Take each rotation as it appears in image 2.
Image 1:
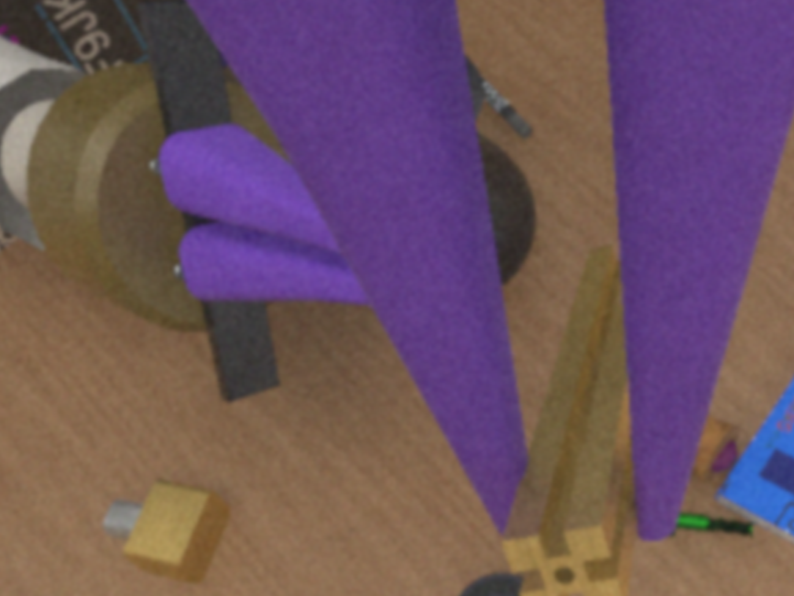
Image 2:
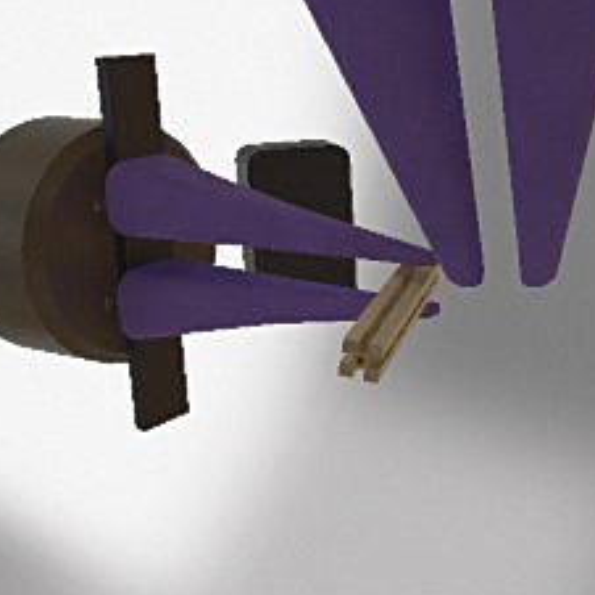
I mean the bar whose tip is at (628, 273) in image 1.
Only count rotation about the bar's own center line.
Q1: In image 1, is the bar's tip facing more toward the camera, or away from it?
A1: away

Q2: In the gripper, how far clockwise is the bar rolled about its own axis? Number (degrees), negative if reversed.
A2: 12

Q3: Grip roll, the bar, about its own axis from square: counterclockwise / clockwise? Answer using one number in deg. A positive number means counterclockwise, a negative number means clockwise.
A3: -12
